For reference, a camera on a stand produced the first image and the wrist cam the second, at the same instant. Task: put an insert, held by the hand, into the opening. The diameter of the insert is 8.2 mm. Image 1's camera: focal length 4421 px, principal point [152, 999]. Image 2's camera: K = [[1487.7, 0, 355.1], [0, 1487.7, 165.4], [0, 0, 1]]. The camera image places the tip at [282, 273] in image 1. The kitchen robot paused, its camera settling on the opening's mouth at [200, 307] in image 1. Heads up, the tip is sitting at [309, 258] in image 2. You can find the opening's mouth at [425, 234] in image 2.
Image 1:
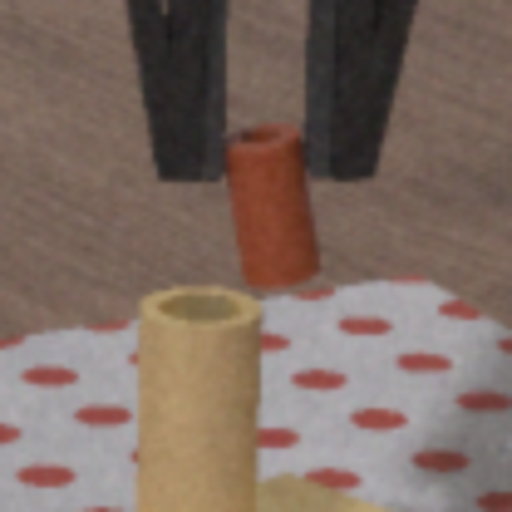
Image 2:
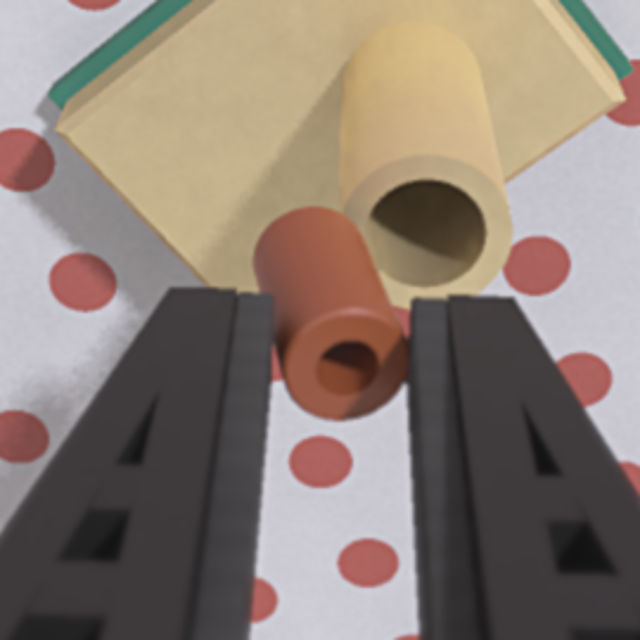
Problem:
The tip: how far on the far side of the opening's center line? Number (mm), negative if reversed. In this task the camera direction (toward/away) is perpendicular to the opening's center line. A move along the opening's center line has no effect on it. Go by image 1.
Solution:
1
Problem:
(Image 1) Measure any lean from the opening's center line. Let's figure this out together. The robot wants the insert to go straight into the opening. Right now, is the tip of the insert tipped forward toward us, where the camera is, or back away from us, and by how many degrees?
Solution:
Back away from us, 2 degrees.
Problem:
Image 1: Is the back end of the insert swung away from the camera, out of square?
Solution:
No
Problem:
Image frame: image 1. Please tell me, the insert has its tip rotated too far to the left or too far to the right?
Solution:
Too far to the right.
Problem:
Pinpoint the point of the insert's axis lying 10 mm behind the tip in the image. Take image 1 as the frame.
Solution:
[267, 182]
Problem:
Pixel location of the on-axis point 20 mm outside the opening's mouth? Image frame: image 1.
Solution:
[205, 119]
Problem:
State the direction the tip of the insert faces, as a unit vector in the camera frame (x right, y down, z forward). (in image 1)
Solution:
[0.17, 0.86, 0.49]
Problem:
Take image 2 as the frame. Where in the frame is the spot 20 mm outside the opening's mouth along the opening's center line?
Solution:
[440, 383]
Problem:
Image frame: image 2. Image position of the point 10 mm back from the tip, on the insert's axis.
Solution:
[334, 328]
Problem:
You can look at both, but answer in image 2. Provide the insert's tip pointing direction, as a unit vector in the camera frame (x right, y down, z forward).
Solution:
[-0.19, -0.40, 0.90]
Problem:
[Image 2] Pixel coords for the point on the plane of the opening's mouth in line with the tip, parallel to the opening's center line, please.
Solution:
[310, 236]
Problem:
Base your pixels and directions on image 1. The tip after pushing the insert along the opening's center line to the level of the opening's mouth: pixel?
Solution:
[281, 305]
